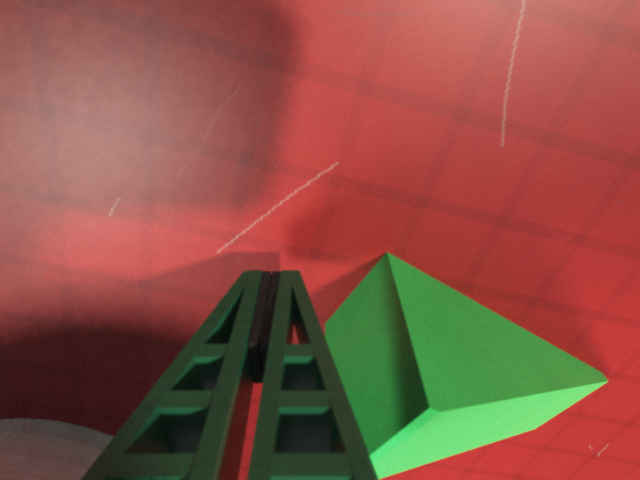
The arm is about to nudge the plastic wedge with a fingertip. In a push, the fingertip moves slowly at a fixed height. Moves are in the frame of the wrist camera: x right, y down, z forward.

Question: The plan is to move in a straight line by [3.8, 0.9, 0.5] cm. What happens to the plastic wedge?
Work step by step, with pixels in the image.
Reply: The push goes from [273, 288] to [441, 323].
In the image, it goes mostly right.
The center of mass is at [454, 376]. Projected to the push's height, it's at [452, 370].
The push's line passes above the center of mass.
Pushing right, above the center of mass, turns it clockwise.
Answer: It slides, and turns clockwise by about 20° (seen from above).
